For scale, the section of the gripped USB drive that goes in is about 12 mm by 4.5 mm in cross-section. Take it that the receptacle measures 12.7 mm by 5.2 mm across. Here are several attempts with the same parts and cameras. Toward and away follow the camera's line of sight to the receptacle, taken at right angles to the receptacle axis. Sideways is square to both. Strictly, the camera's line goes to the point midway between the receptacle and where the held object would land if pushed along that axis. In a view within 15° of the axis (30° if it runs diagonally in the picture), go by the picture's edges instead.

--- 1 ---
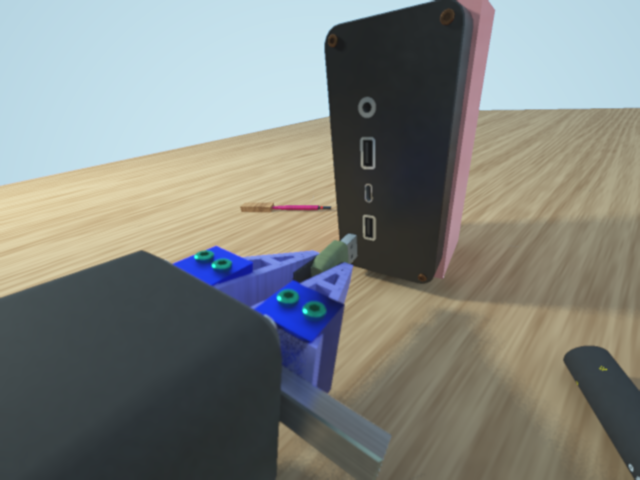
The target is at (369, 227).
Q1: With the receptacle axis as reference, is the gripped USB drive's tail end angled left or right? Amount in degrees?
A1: 0.0°
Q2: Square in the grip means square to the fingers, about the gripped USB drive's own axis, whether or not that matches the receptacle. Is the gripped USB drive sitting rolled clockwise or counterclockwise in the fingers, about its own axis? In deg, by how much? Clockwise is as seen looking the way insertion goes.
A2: Counterclockwise, 7.5°
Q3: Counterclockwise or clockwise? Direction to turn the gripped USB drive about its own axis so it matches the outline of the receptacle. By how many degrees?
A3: 0.0°
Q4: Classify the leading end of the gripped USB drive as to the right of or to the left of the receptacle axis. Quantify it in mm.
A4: 0 mm
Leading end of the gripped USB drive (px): (352, 244)

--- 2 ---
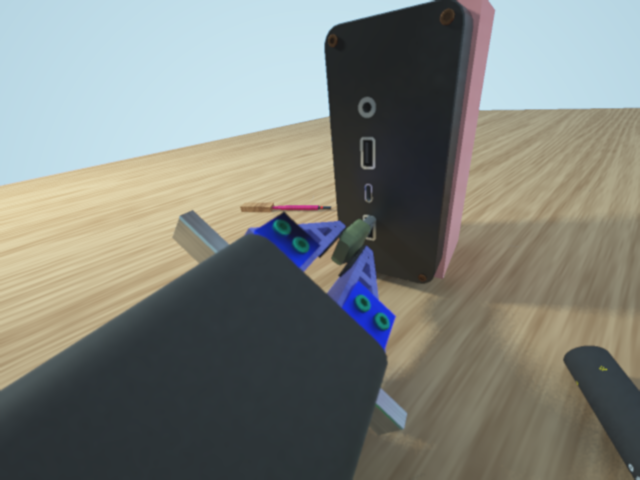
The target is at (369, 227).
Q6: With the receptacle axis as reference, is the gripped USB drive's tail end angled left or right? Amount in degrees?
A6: Left, 1.4°
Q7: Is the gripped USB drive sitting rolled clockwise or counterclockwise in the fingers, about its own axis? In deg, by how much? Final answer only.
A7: Counterclockwise, 16.6°
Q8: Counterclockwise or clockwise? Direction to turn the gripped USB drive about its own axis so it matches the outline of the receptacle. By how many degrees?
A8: Counterclockwise, 24.2°
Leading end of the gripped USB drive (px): (368, 225)

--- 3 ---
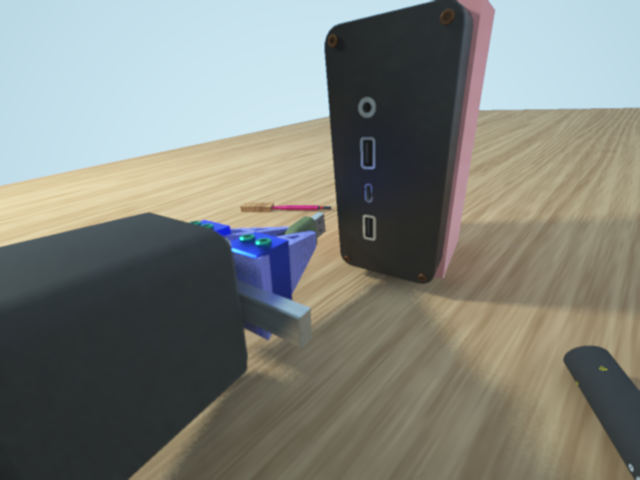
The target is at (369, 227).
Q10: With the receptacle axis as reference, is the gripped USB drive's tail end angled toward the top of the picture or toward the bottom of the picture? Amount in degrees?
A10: 0.0°
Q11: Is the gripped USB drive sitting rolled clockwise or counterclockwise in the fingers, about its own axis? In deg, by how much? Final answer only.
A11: 0.0°
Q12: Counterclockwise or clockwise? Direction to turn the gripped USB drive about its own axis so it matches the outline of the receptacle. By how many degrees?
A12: 0.0°
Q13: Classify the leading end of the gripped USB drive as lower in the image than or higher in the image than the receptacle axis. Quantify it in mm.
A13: Higher, 20 mm
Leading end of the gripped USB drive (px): (322, 221)
